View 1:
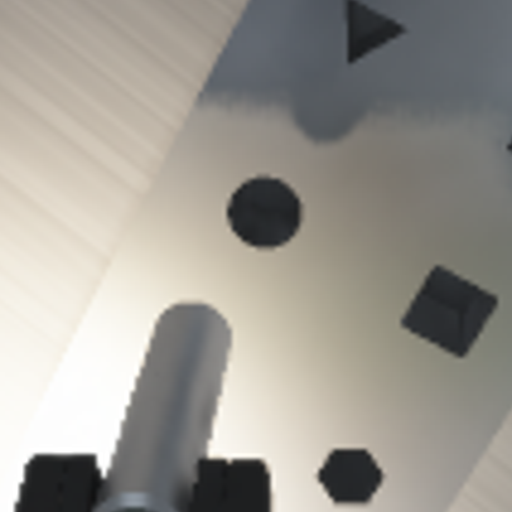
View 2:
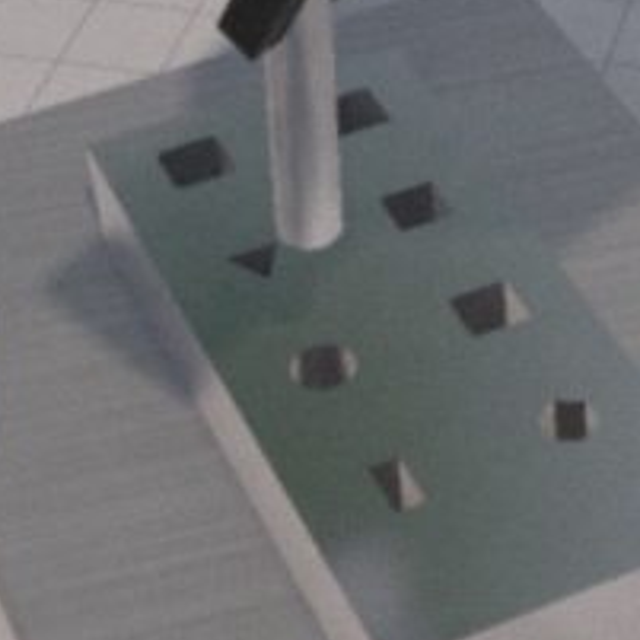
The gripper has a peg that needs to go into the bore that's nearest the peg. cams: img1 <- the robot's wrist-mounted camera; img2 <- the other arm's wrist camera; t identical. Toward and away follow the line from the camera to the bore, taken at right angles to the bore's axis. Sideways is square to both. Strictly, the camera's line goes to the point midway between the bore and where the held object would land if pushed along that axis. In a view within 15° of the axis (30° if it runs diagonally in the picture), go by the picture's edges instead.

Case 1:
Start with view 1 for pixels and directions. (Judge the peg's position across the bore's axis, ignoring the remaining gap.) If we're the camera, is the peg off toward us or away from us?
away from us
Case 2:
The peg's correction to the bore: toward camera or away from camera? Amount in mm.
Toward camera, 5.5 mm.
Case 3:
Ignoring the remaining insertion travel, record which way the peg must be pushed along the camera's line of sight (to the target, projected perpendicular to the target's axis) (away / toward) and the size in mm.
Toward, 5.5 mm
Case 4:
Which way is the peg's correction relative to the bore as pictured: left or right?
Right
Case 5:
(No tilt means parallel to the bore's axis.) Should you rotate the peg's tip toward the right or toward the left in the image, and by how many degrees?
Toward the right, 3°
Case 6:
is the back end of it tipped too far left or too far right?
right
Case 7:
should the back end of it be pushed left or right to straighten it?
left
